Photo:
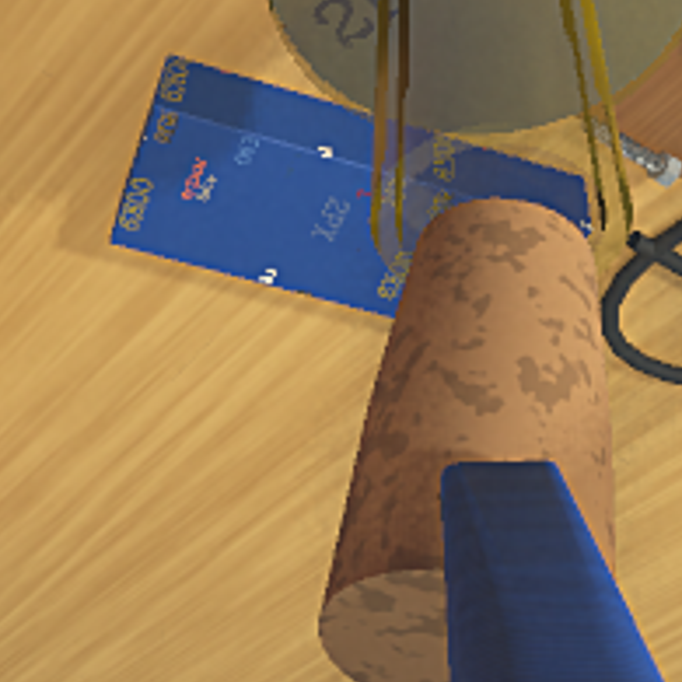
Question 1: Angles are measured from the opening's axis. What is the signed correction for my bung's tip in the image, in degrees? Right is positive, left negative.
-7°

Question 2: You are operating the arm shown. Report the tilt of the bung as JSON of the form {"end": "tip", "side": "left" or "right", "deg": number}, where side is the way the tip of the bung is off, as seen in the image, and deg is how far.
{"end": "tip", "side": "right", "deg": 7}
